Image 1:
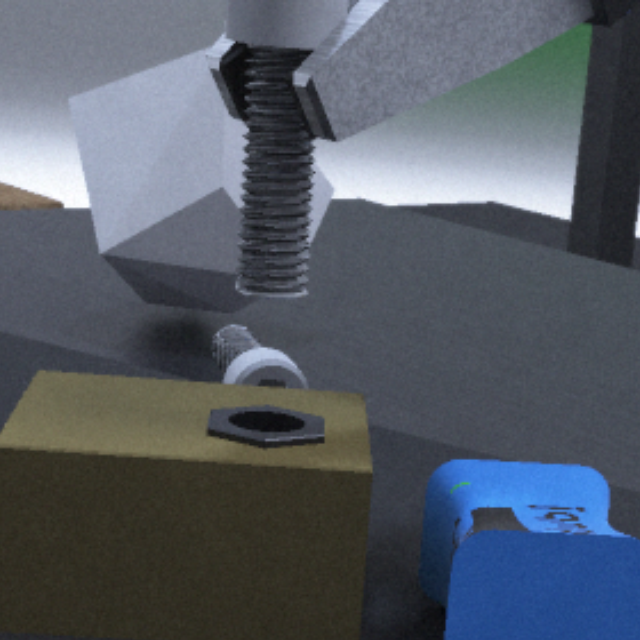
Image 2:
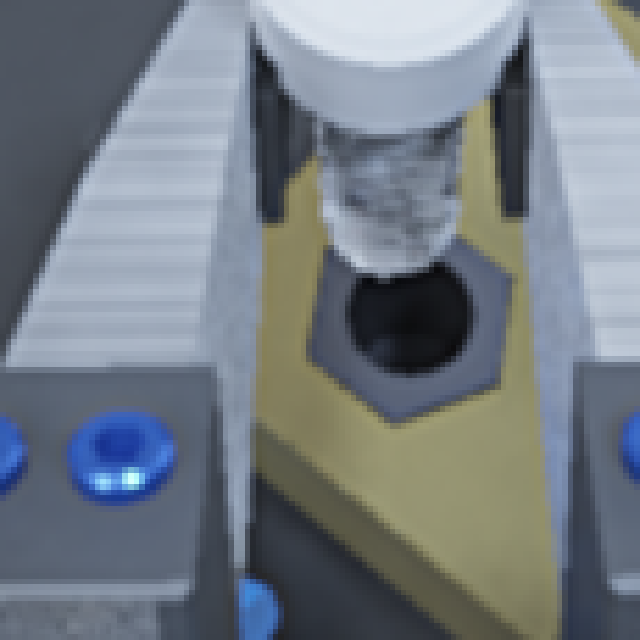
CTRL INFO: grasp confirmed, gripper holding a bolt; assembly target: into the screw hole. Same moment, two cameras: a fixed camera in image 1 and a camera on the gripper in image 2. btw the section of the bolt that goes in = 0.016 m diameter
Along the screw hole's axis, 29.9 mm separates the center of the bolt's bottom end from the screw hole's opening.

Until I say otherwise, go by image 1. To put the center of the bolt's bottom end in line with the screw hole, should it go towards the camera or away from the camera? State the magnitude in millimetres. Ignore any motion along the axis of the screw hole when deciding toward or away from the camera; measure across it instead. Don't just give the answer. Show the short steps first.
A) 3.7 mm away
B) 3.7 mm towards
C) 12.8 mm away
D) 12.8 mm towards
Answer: Image 1: bottom at (271, 292), screw hole at (266, 421)
Image 2: bottom at (390, 213), screw hole at (410, 313)
Let g be the gap along the axis, d the offset away from image 1's camera, and s the offset to the right in image 1
s ≈ -0.6 mm
In image 1 it looks 27.8 mm out along the axis: 0.96 g + 0.27 d = 27.8
In image 2 it looks -2.6 mm across the axis (right is positive): 0.8 d - 0.6 s = -2.6
Solving: g = 30.0 mm, d = -3.7 mm
So: A
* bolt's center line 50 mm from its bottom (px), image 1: (284, 53)
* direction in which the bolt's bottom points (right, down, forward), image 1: [-0.09, 0.94, 0.34]
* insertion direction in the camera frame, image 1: [-0.09, 0.94, 0.34]
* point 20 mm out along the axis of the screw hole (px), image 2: (411, 263)
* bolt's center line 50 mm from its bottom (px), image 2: (388, 20)
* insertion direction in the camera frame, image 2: [0.03, 0.44, 0.90]
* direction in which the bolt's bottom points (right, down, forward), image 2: [0.02, 0.44, 0.90]
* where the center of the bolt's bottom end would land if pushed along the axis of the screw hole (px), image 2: (391, 293)
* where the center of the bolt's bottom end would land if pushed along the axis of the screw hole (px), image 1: (263, 425)
